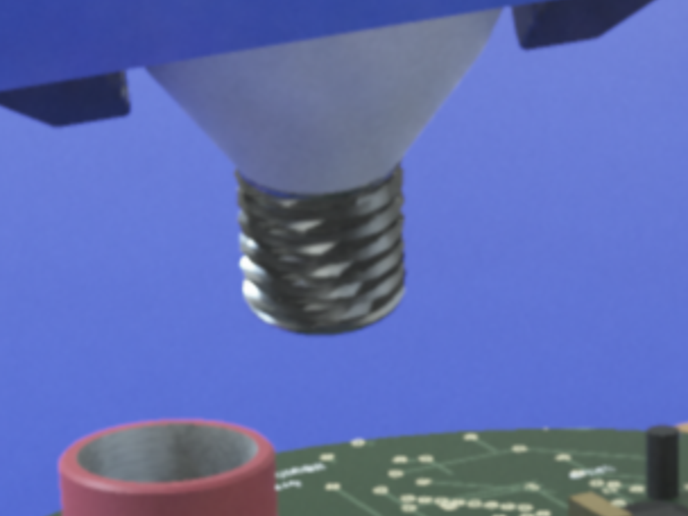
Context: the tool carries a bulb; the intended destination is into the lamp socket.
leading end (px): (325, 294)
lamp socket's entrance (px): (166, 452)
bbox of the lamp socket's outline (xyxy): [75, 423, 257, 483]
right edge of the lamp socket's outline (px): (257, 448)
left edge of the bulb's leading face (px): (245, 299)
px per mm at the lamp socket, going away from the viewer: 3.8
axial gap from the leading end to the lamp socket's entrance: 13.2 mm
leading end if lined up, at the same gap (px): (158, 303)
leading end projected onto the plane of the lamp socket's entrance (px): (330, 442)

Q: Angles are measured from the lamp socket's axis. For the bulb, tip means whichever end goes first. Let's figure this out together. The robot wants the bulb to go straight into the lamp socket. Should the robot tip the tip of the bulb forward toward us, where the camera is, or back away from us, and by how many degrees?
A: Forward toward us, 17 degrees.

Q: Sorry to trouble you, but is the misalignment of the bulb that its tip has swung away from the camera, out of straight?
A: Yes
